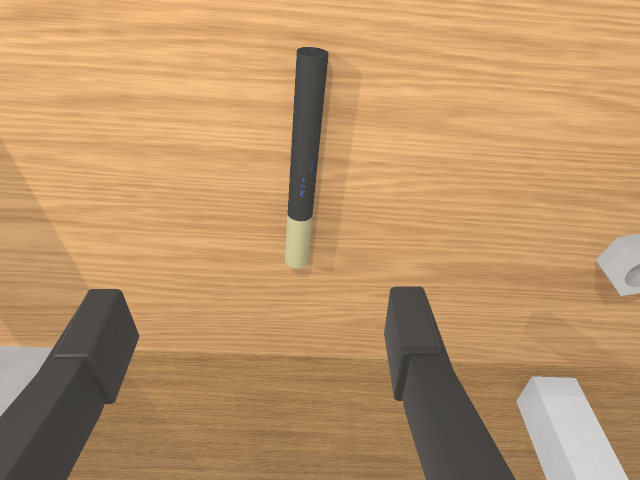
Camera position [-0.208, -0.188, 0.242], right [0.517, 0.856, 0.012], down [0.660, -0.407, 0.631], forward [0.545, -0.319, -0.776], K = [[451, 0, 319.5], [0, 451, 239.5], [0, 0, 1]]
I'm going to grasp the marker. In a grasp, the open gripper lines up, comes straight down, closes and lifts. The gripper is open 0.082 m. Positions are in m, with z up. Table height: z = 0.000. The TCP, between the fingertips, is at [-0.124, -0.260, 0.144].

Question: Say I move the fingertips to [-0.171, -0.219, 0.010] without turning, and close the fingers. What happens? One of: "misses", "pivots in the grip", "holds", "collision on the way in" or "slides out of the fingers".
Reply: misses
